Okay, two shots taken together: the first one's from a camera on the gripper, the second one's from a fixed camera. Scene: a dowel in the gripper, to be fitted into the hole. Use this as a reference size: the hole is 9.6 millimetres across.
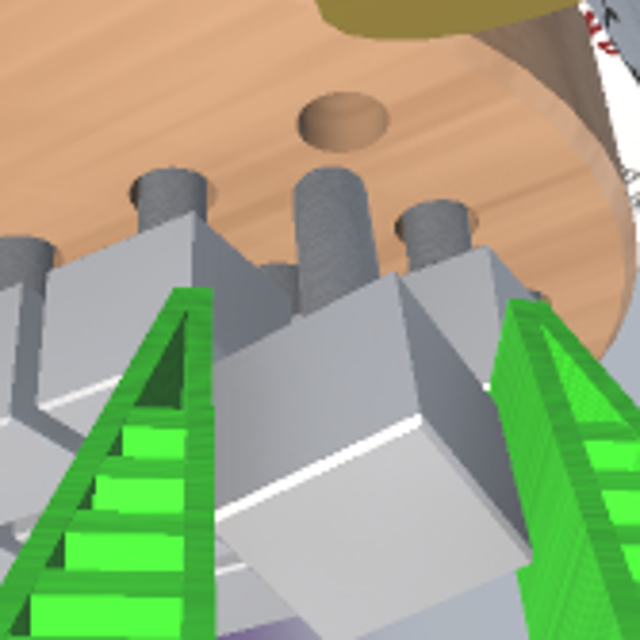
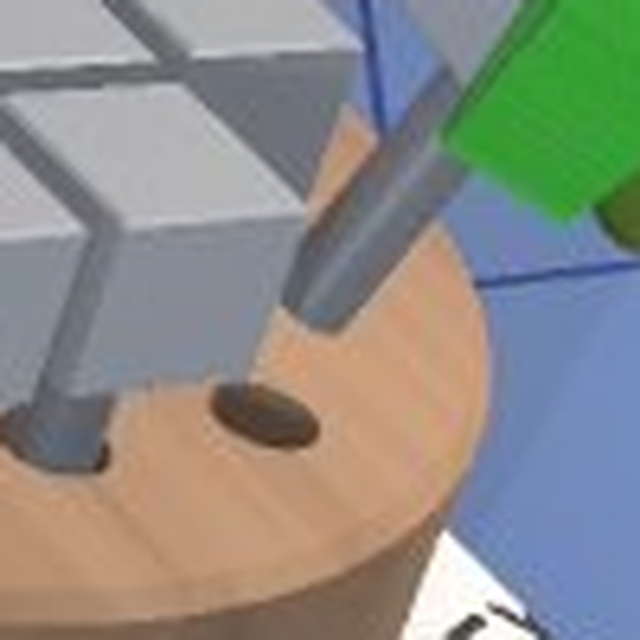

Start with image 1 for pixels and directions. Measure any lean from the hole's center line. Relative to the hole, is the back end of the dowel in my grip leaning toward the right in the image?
Yes
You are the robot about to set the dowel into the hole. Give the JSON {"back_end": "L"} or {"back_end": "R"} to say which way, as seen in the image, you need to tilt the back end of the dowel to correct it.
{"back_end": "L"}
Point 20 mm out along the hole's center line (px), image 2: (338, 214)
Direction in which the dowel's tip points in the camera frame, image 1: [-0.04, -0.59, 0.81]
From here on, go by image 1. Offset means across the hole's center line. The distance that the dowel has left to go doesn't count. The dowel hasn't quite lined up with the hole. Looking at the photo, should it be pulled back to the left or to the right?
It should be pulled back to the right.
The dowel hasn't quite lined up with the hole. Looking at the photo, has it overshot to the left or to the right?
It has overshot to the left.
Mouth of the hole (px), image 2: (264, 415)
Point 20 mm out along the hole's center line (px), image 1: (355, 283)
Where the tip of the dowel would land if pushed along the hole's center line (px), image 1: (324, 119)
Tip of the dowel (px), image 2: (306, 304)
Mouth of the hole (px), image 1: (342, 123)
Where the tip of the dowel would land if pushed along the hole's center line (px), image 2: (269, 404)
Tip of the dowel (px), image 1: (329, 197)
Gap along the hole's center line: 10 mm
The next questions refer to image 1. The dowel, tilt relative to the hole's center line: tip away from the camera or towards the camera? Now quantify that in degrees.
17° away
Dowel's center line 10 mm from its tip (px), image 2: (377, 216)
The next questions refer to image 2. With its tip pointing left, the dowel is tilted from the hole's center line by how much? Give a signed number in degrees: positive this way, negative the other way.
17
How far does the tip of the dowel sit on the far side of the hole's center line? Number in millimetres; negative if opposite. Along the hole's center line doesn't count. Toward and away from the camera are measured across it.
2
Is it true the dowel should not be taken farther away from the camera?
Yes
